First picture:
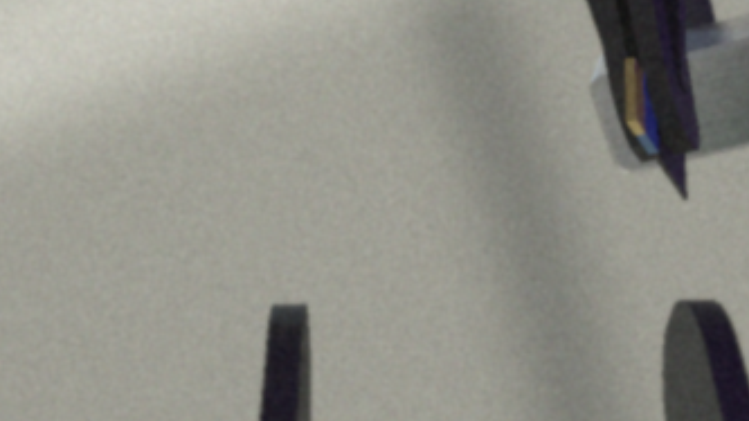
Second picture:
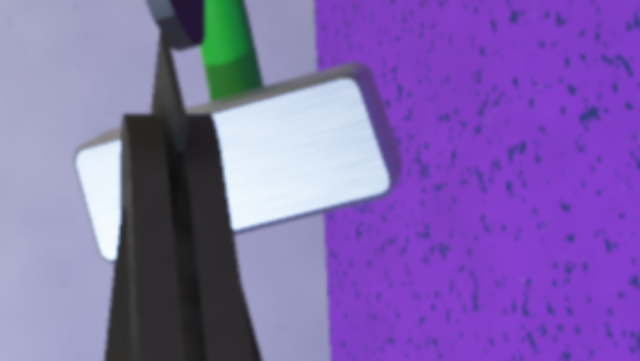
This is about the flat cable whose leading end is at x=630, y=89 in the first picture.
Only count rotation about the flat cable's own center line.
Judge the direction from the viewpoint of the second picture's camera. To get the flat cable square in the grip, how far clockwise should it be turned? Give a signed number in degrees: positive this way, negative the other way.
7

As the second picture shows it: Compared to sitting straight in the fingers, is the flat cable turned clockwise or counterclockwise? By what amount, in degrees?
Counterclockwise, 7°

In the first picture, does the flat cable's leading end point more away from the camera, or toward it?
Toward
